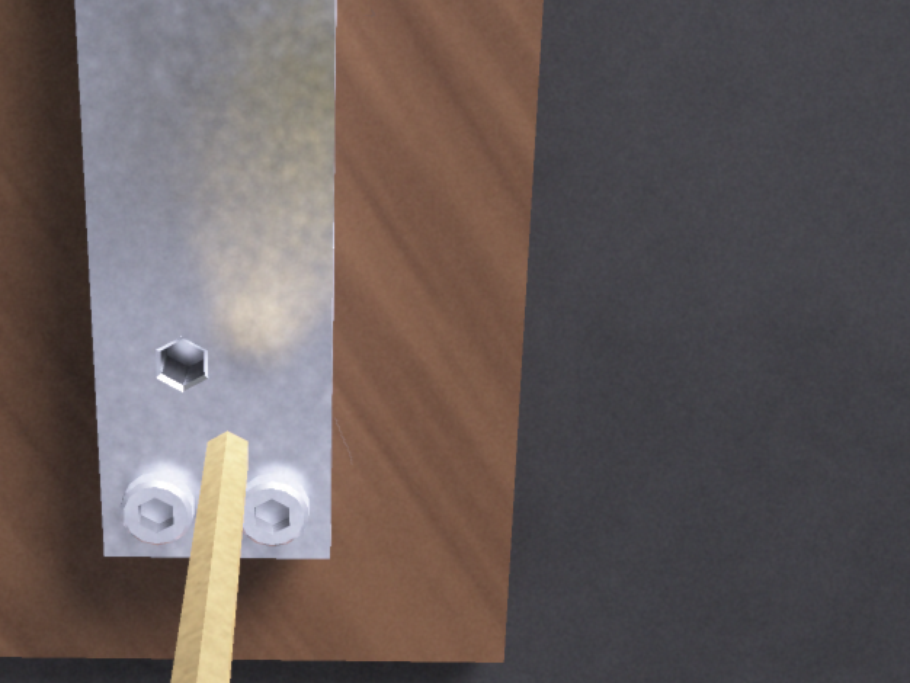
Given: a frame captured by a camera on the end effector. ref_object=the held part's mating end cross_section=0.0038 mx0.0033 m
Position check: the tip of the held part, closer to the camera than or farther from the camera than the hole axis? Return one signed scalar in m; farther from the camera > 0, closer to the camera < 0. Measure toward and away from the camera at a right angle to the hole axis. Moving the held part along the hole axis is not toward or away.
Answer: 0.002

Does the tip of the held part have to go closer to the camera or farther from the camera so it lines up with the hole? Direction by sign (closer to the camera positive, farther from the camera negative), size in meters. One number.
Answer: 0.002

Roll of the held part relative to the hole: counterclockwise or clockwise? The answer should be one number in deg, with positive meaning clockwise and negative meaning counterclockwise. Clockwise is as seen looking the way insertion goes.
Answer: 0

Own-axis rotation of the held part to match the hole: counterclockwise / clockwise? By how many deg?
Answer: 0°

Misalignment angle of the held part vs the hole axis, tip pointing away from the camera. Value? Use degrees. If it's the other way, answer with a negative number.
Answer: 1

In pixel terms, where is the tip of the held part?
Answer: (228, 450)

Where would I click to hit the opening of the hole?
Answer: (182, 364)

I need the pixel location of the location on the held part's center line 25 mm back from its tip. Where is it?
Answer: (207, 628)

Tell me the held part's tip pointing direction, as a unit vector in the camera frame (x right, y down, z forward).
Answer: [-0.04, -0.31, 0.95]

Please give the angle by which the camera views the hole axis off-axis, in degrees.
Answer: 24°

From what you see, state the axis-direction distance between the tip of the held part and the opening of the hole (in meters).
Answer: 0.010 m

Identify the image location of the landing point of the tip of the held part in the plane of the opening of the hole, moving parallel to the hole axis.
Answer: (238, 398)

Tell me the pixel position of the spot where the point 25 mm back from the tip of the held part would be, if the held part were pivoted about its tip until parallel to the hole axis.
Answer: (193, 632)
